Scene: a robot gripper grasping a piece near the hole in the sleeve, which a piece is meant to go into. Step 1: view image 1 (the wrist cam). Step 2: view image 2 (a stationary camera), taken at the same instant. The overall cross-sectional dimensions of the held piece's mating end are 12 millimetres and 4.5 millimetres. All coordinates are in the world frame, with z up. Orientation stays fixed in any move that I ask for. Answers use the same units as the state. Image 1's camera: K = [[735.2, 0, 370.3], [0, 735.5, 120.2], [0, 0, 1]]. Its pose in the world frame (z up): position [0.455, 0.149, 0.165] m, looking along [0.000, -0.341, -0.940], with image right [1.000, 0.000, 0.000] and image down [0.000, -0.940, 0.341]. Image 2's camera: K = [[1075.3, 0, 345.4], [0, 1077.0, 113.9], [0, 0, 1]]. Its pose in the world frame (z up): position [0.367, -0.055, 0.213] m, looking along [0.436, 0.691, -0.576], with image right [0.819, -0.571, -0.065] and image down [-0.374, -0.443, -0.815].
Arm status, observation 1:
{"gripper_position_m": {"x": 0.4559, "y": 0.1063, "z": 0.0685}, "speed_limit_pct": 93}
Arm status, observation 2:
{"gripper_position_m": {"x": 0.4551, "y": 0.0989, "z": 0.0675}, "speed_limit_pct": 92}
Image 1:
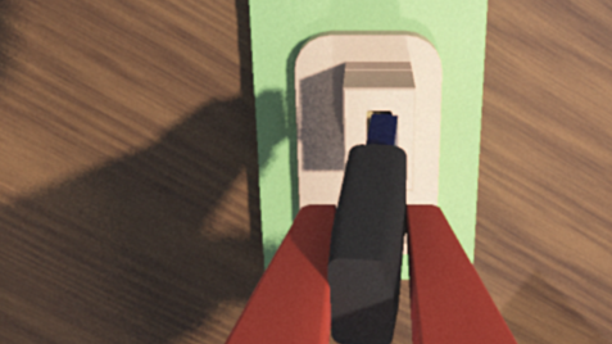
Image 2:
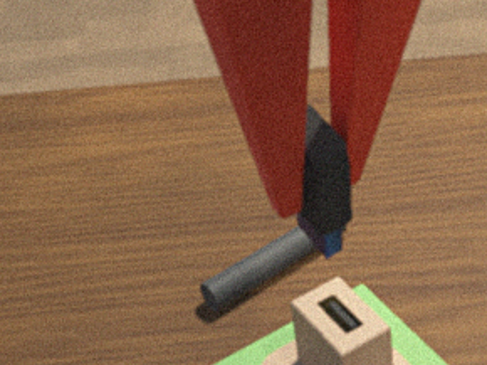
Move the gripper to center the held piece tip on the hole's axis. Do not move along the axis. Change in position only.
{"x": -0.0007, "y": -0.0067, "z": 0.0000}

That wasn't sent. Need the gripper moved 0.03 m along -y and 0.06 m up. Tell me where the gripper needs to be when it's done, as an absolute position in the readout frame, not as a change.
{"x": 0.4551, "y": 0.0689, "z": 0.1275}

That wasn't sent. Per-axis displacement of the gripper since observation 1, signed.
{"x": -0.0008, "y": -0.0074, "z": -0.0010}

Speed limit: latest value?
92%
